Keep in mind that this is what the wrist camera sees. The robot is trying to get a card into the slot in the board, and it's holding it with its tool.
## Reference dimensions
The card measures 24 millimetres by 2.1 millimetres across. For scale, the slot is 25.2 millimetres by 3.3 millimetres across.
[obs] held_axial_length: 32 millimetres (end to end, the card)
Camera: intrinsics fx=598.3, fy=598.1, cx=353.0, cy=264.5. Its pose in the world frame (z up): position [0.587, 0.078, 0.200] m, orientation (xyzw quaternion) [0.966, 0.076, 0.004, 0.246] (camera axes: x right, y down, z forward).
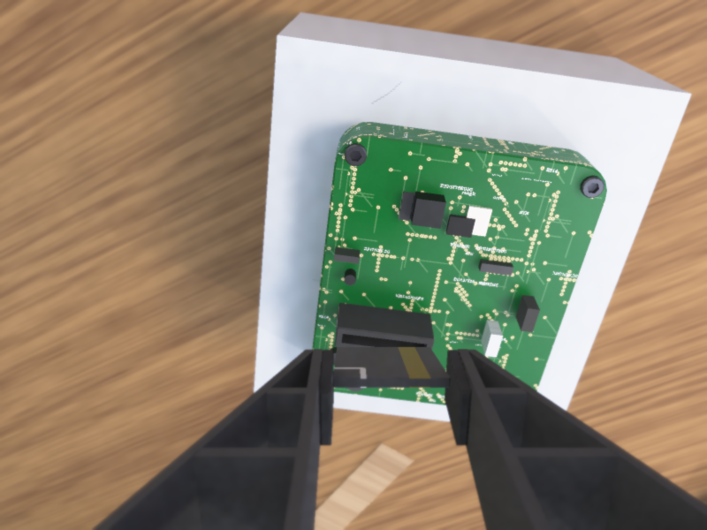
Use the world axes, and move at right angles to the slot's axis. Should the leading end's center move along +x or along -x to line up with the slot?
+x

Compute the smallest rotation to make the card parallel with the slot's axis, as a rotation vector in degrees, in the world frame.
[25, 2, 0]

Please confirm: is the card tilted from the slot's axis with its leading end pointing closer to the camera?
No

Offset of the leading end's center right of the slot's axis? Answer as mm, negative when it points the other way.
-0.2

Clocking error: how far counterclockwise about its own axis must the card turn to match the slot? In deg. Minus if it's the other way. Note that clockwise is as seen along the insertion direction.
-8

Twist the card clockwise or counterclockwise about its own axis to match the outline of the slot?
Clockwise

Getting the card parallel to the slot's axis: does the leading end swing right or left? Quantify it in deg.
Right, 3 deg

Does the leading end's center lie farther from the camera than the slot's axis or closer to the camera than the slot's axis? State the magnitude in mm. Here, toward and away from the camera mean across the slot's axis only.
Closer, 12.0 mm

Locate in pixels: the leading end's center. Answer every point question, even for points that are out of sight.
(383, 351)

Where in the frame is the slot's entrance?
(384, 343)

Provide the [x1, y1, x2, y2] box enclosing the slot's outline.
[341, 333, 427, 353]

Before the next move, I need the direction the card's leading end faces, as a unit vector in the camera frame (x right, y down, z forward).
[0.00, -0.06, 1.00]

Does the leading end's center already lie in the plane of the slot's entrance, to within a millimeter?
No

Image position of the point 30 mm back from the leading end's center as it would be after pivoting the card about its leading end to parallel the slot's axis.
(385, 435)

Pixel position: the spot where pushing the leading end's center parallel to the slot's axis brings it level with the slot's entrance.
(382, 309)
